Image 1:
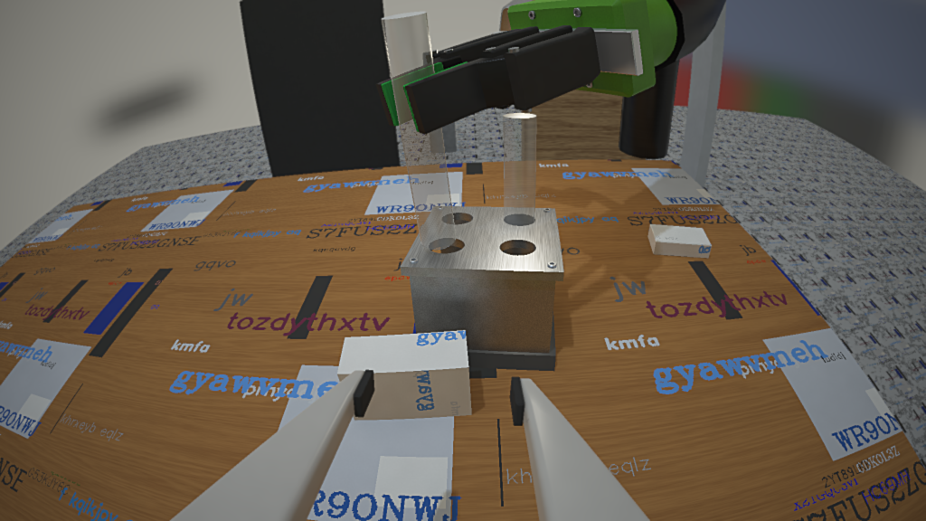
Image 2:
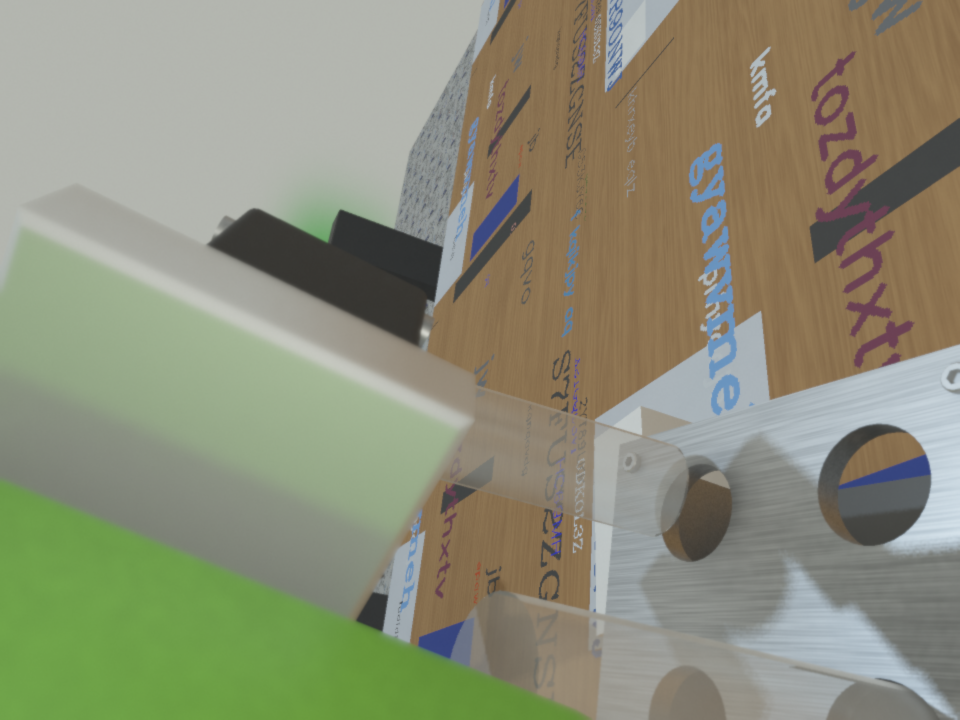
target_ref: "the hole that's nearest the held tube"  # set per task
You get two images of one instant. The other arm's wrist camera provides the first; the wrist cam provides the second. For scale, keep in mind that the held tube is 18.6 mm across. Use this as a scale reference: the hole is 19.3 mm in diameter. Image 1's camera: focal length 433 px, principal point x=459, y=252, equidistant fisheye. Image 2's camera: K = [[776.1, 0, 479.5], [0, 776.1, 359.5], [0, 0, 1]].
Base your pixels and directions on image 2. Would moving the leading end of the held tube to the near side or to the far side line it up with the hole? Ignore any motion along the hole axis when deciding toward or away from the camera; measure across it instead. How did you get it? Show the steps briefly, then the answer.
Image 2: leading end at x=665, y=491, hole at x=694, y=511
Image 1: leading end at x=438, y=240, hole at x=446, y=245
Let g be the gap along the axis, d the offset away from image 2's camera, and s the offset downward in image 2
s ≈ -2.1 mm
In image 2 it looks 6.4 mm out along the axis: 0.75 g + 0.67 d + 0.01 s = 6.4
In image 1 it looks 3.0 mm out along the axis: 0.9 g - 0.37 d - 0.23 s = 3.0
Solving: g = 4.6 mm, d = 4.4 mm
=> Near side
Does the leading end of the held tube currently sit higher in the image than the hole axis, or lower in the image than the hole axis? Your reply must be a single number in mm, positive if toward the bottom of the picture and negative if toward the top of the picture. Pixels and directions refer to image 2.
-2.1
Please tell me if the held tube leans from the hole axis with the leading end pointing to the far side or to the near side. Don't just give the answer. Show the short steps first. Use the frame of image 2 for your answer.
If it were straight, the held tube would be seen about 51° from end-on
It's seen about 62° from end-on
Its back end leans 62 - 51 = 11° to the far side, so its leading end points to the near side
=> Near side
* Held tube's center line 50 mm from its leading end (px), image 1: x=424, y=153
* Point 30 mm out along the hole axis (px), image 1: x=443, y=191
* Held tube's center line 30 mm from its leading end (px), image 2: x=525, y=451
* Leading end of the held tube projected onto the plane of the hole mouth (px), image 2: x=682, y=497
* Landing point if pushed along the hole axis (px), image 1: x=439, y=248
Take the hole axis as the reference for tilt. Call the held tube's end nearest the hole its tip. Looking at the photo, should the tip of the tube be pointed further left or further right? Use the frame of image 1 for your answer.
It should be pointed further left.
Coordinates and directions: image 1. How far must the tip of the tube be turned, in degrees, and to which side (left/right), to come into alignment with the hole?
4 degrees, left
